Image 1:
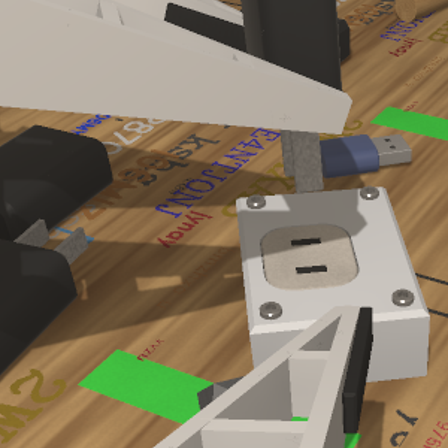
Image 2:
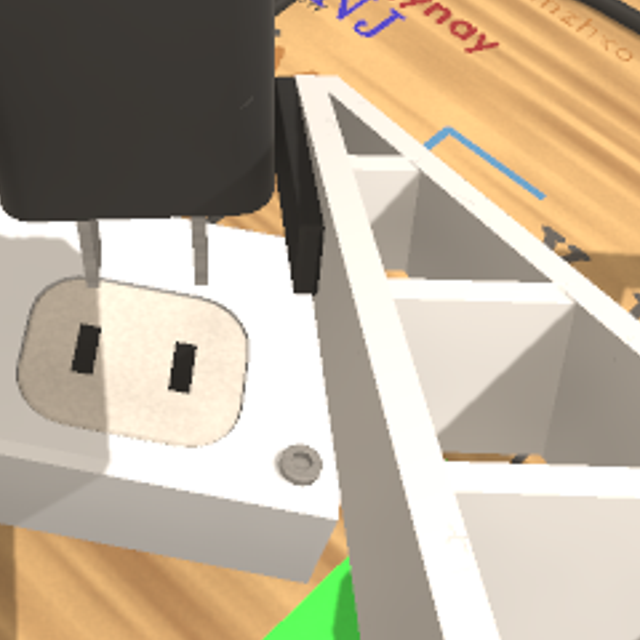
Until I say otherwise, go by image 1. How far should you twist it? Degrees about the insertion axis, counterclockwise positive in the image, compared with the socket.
-7
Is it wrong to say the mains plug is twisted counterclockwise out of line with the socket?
No
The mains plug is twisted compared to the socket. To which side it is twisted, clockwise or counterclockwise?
Counterclockwise
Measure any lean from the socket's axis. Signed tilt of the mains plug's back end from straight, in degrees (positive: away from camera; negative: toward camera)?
+10°
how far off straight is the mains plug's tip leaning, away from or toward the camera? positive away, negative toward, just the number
-10°
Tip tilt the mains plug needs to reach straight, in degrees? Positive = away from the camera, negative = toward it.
+10°
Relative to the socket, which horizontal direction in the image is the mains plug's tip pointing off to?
Right
